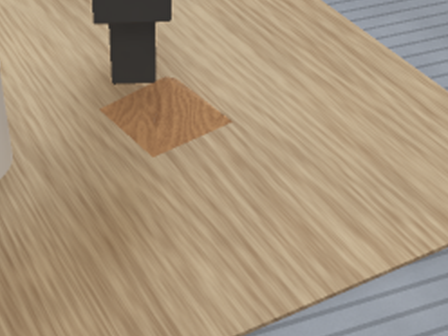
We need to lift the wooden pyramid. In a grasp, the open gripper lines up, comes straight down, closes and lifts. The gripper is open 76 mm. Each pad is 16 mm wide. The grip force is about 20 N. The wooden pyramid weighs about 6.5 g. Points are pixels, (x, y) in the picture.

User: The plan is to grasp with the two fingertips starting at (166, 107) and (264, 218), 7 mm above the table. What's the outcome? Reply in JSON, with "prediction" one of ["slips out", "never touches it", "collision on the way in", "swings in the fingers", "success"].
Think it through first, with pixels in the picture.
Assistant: Way in: a finger hits the wooden pyramid at (169, 80).
Answer: {"prediction": "collision on the way in"}
